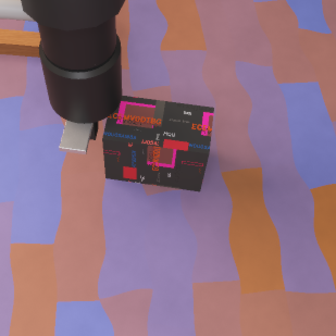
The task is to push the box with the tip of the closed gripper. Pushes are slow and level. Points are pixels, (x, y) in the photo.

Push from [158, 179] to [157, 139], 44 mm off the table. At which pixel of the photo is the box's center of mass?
[157, 144]

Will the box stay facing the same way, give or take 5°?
Yes
